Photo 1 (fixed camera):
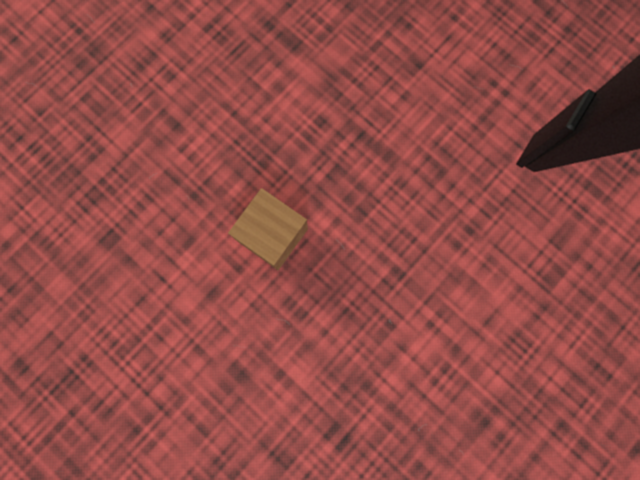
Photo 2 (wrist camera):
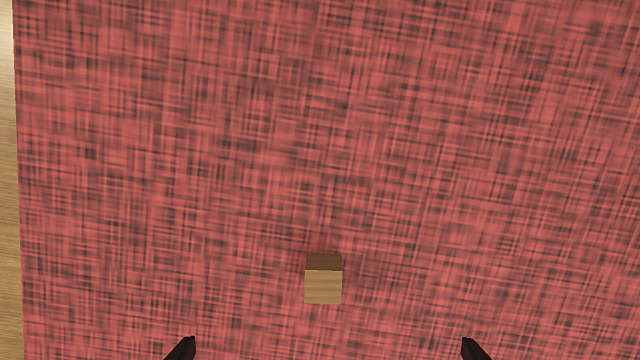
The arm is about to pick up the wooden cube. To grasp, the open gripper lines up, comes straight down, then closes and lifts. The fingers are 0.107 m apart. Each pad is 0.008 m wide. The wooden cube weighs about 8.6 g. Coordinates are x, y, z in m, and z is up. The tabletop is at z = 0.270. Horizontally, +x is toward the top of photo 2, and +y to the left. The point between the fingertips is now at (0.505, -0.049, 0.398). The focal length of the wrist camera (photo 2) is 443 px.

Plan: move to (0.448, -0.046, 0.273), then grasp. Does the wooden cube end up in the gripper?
No.

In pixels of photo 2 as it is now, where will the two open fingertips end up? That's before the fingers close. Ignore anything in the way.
(248, 300) and (398, 301)

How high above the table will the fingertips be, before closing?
0.003 m
